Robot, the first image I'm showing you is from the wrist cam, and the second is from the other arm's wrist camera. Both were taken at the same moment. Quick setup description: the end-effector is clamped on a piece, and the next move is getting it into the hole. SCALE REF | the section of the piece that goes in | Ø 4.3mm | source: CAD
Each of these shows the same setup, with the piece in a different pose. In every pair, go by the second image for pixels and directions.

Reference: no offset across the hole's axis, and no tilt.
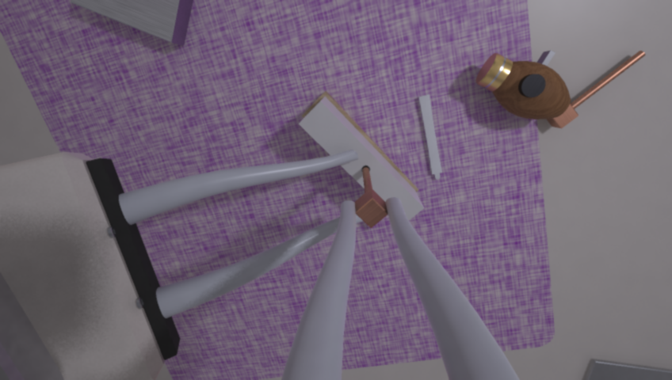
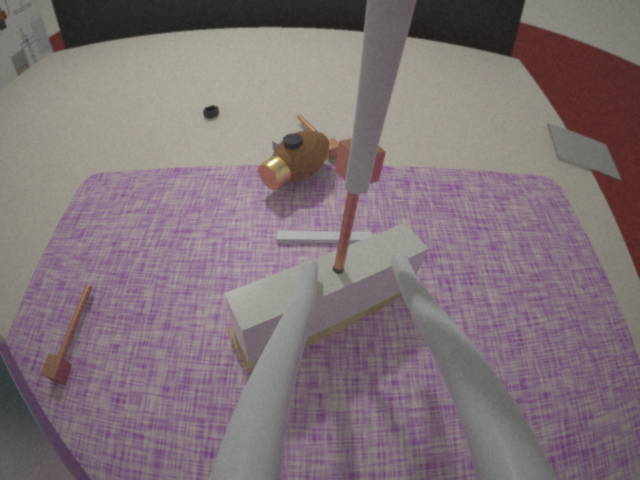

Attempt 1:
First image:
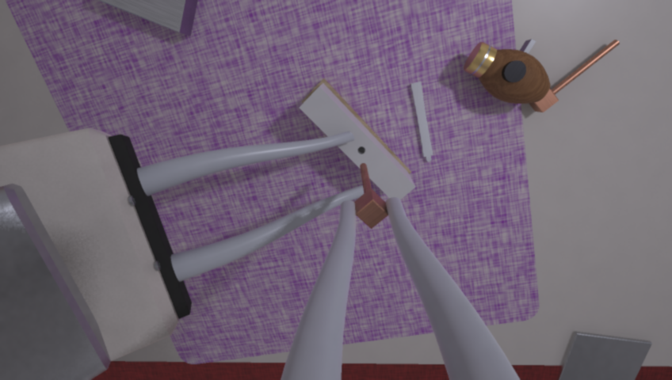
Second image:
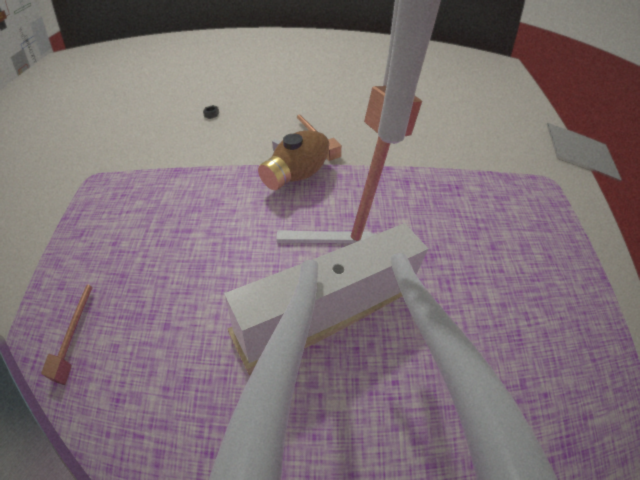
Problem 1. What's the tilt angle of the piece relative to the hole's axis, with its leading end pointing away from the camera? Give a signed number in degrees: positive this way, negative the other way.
-1

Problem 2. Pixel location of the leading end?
[355, 236]
